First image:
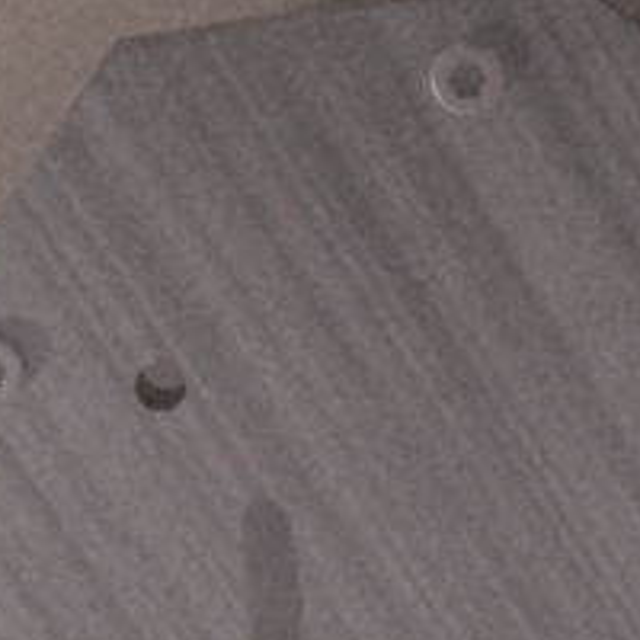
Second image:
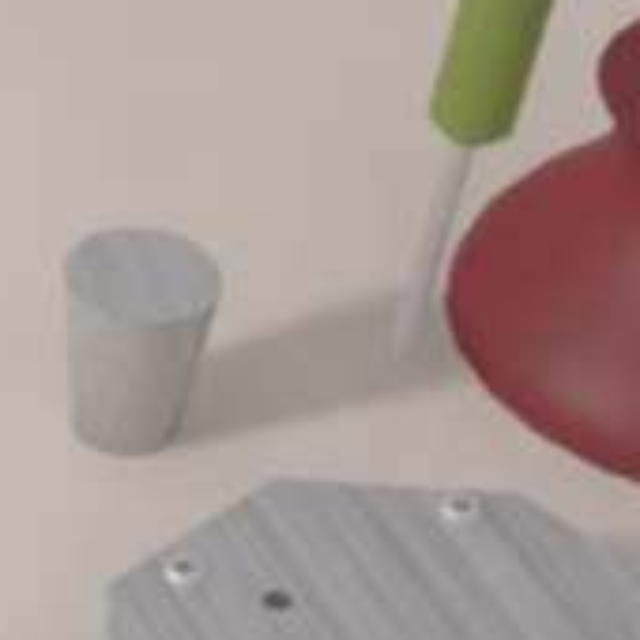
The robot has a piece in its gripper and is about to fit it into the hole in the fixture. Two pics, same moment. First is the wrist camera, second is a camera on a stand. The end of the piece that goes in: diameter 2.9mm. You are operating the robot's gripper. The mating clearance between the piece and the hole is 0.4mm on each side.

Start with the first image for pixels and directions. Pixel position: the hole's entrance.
[160, 387]
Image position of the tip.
[261, 498]
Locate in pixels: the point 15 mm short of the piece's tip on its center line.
[272, 605]
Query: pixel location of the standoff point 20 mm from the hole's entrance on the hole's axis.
[131, 486]
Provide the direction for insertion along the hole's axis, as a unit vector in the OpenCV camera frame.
[-0.02, -0.33, 0.94]
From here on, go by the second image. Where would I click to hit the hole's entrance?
[277, 600]
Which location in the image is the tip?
[398, 355]
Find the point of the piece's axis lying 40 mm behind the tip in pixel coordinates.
[484, 72]
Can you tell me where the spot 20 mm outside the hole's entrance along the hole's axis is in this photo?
[299, 477]
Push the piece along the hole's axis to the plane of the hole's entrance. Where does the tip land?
[353, 584]
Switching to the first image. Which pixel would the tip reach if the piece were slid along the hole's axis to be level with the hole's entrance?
[285, 314]
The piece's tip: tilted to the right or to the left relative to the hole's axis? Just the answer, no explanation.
left
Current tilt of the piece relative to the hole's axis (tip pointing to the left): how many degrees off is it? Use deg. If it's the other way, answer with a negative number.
4
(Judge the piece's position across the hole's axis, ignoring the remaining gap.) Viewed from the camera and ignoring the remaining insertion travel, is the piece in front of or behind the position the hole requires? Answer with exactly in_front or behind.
in_front
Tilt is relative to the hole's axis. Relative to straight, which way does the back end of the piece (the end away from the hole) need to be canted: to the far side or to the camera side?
Far side
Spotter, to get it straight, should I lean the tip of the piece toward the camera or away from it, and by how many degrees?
Toward the camera, 2°
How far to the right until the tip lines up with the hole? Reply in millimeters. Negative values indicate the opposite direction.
-7.5
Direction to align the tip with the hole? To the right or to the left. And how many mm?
left, 7.5 mm
